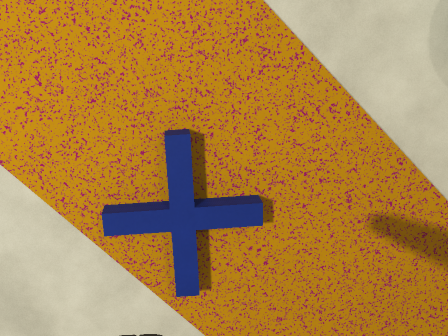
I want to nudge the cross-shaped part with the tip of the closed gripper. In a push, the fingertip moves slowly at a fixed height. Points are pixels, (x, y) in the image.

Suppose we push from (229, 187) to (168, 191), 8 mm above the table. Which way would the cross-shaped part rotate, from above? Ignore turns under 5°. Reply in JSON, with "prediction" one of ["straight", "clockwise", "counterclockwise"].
{"prediction": "counterclockwise"}
